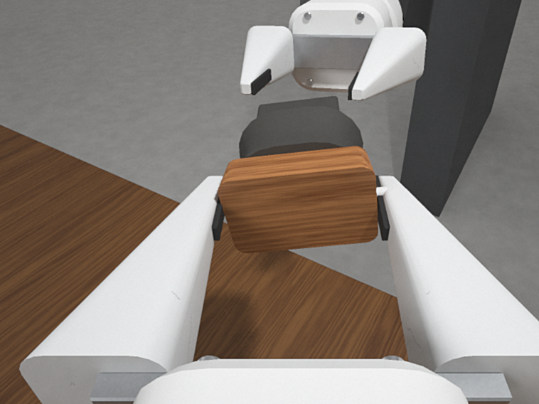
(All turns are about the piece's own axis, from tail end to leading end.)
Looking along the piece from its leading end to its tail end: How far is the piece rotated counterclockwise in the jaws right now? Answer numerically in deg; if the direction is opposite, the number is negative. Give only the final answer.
-8

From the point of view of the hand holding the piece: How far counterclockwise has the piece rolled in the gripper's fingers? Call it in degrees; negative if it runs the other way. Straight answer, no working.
8
